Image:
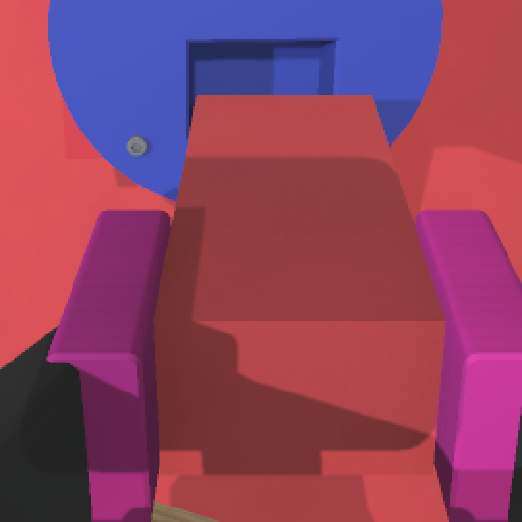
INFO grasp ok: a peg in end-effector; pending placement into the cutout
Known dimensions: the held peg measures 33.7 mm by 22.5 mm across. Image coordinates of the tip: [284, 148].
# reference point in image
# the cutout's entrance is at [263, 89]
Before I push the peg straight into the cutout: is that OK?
No. Tilt the peg's back end 7 degrees right, pivoting on its tip. Then push it straight in.
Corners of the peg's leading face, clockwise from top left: [197, 94], [372, 94], [367, 199], [199, 199]
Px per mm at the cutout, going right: 4.3
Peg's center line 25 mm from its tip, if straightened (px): [305, 207]
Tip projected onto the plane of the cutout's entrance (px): [262, 89]
